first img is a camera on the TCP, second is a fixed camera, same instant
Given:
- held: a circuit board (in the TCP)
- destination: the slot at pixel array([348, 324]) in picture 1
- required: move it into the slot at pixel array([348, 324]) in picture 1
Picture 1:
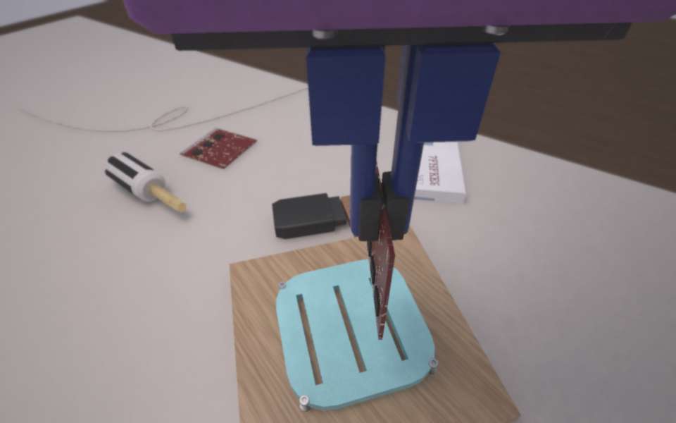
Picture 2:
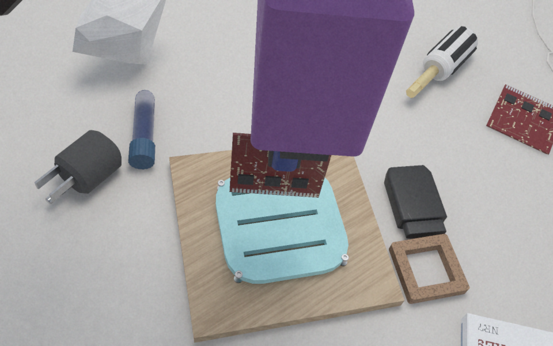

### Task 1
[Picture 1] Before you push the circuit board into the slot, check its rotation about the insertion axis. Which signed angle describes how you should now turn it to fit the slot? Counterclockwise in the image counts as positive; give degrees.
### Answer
+13°
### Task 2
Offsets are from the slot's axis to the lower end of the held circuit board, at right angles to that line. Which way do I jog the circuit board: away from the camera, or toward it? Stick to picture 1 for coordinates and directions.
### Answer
away
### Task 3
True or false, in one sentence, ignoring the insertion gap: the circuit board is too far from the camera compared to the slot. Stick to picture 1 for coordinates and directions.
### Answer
False, it is not too far from the camera.
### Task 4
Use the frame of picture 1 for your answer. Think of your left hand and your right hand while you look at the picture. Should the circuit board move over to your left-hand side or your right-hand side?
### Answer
It should move over to the left-hand side.
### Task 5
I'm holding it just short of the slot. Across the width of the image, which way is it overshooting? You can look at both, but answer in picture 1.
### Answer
To the right.
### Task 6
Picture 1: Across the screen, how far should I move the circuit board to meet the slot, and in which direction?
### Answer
11 mm to the left
